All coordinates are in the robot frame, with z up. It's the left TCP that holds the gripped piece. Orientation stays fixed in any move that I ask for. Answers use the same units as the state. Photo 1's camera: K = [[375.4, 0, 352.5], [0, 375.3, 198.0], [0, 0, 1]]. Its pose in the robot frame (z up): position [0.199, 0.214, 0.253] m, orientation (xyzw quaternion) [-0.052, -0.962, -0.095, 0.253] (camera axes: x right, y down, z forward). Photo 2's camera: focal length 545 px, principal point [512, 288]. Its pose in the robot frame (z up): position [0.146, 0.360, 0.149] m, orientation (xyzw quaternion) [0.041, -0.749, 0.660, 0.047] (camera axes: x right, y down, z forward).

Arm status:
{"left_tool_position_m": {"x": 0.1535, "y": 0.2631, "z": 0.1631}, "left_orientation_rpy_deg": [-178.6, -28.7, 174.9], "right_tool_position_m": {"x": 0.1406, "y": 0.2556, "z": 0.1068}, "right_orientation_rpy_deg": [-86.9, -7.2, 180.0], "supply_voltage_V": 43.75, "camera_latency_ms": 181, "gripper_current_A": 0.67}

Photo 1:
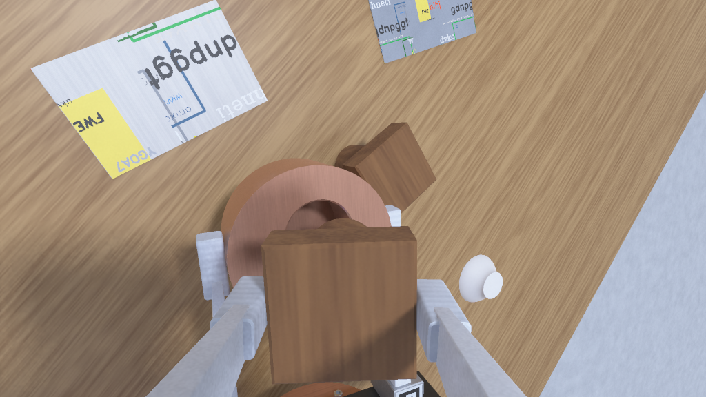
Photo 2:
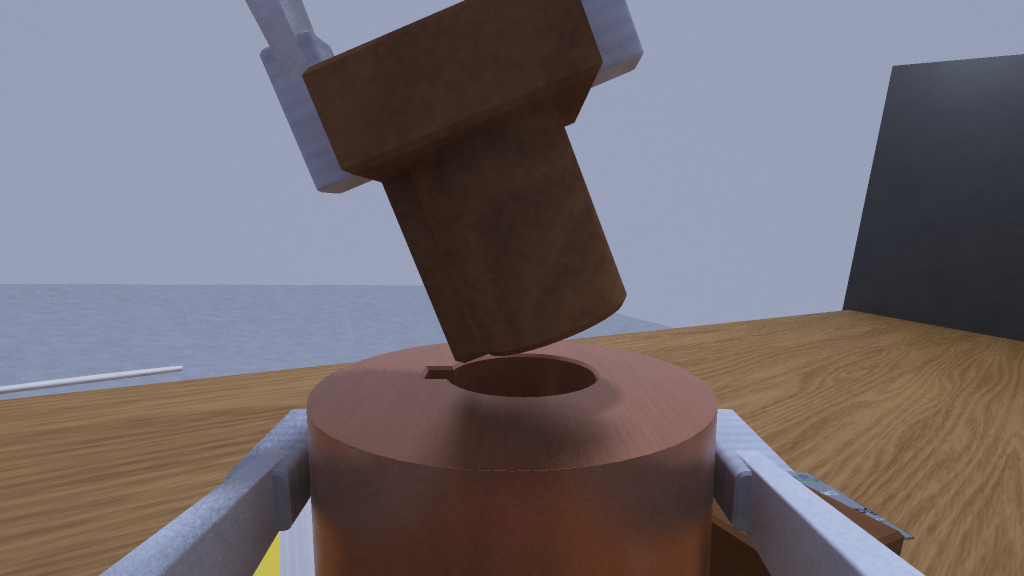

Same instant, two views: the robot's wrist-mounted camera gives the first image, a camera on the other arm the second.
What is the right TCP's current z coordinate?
0.1068 m
